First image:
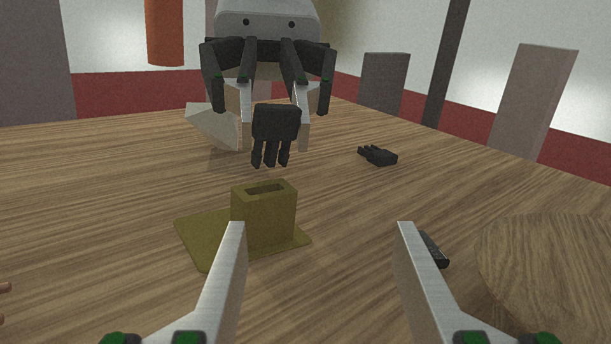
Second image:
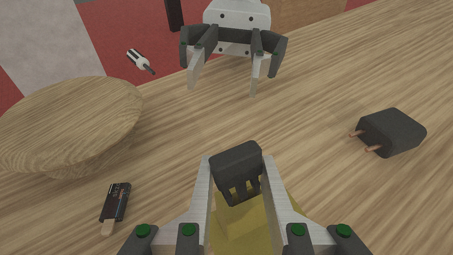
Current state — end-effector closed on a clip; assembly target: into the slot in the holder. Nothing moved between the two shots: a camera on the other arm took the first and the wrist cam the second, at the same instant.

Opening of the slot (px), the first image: (264, 189)
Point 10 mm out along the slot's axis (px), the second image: (244, 185)
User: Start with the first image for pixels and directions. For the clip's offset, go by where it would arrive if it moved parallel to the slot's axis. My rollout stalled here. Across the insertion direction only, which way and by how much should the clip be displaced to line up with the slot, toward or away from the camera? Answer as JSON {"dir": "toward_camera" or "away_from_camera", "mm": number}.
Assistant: {"dir": "toward_camera", "mm": 6.9}
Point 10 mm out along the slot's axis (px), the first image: (265, 173)
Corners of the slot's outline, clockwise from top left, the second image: (225, 196), (256, 182), (263, 193), (230, 207)
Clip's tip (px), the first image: (268, 165)
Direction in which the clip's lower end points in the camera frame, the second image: [0.14, 0.75, 0.65]
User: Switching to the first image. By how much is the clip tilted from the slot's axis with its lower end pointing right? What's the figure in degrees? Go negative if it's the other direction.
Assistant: -6
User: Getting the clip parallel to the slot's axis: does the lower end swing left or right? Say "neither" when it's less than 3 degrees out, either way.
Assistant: Right
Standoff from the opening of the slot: 11.8 mm
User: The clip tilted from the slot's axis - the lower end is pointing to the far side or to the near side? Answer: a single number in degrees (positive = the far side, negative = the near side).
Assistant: 2
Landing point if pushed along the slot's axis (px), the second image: (241, 204)
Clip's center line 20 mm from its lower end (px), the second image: (238, 172)
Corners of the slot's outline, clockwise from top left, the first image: (243, 189), (278, 183), (285, 189), (249, 195)
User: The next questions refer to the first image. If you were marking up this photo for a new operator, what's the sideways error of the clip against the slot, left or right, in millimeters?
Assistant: Right, 1.3 mm
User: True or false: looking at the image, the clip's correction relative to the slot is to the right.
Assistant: False
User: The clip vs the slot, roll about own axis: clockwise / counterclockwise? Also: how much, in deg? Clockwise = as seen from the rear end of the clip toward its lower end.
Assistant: 1 degree clockwise
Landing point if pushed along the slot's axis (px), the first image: (267, 183)
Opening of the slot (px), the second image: (244, 194)
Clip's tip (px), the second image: (241, 194)
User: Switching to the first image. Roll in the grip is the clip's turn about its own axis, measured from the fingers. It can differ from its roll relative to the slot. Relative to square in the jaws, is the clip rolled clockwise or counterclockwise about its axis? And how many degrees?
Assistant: 24 degrees counterclockwise
